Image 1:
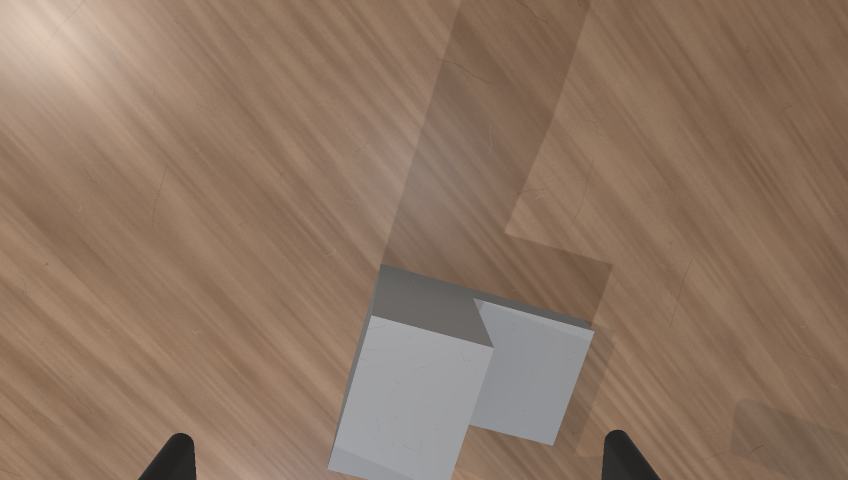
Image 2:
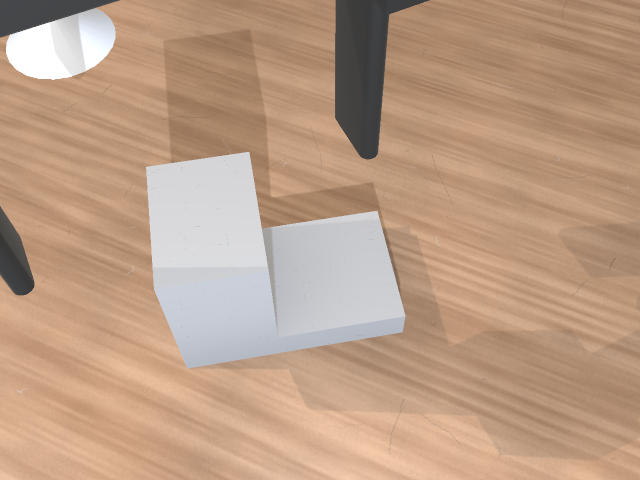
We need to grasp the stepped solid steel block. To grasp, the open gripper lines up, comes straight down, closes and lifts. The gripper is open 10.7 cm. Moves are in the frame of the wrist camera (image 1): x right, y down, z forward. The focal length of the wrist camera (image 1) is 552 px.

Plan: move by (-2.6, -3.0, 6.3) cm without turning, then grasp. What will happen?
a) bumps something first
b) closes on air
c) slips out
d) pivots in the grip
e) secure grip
e

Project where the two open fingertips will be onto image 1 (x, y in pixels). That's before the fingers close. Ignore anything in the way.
(199, 321) and (480, 321)

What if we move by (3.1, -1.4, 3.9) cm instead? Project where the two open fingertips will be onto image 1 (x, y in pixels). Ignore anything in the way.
(338, 380) and (653, 379)

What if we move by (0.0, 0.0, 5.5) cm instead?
(260, 407) and (552, 405)

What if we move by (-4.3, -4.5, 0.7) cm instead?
(51, 296) and (439, 297)
